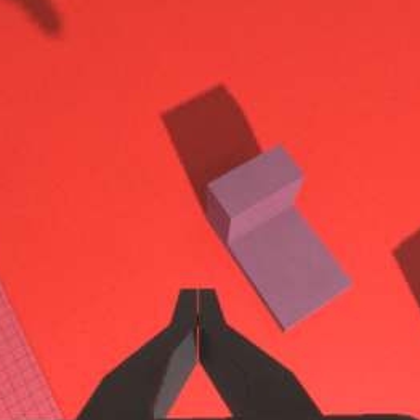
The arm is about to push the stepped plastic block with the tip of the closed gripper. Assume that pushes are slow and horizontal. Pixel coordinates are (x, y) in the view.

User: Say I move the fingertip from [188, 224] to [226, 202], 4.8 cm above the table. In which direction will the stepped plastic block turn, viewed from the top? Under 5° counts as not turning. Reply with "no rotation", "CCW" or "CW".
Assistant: CW

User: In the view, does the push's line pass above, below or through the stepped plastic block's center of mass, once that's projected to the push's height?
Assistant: Above it

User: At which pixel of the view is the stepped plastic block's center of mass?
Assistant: [264, 221]

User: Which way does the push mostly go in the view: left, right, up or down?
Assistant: right
